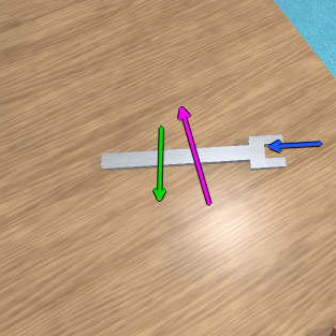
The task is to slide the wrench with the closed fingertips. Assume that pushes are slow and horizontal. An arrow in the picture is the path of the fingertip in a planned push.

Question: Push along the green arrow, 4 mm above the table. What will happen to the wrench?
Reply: It slides, and turns counterclockwise by about 35° (seen from above).
